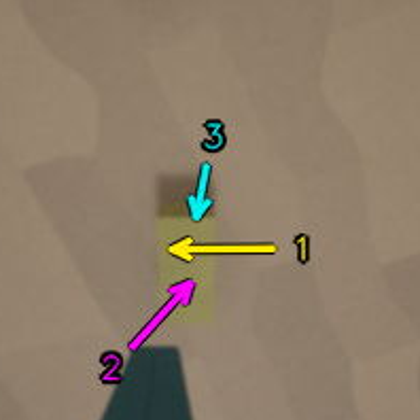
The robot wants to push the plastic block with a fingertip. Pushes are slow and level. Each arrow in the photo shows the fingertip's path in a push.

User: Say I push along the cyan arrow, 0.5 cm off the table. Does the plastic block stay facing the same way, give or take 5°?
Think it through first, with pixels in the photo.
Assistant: The push goes from [206, 166] to [196, 216].
In the photo, it goes mostly down.
The center of mass is at [187, 264].
The push's line passes through the center of mass.
Pushing down, through the center of mass, slides it with almost no turn.
Answer: Yes.
